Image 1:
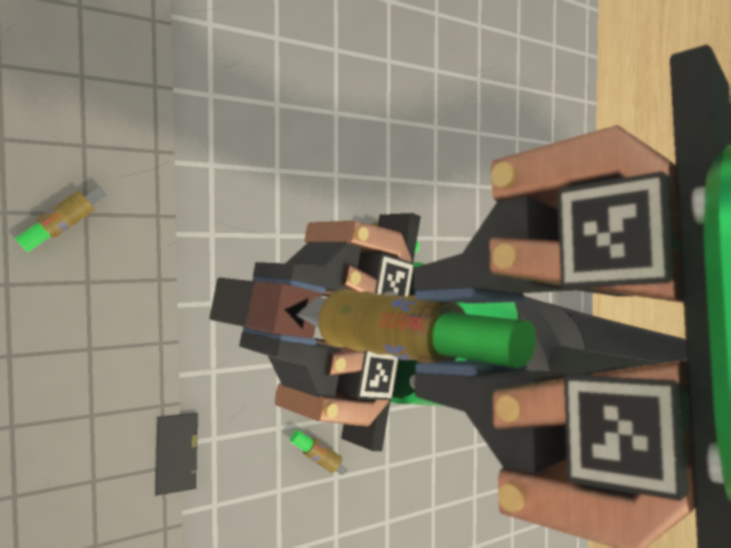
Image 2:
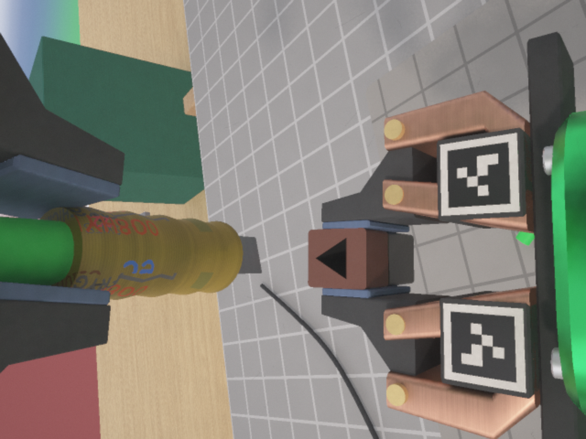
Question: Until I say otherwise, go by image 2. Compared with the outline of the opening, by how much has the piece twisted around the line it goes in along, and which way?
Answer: Anticlockwise, 14.4°.
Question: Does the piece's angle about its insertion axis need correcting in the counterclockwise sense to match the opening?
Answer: No.
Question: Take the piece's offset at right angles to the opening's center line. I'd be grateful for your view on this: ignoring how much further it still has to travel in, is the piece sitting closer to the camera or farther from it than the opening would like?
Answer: farther
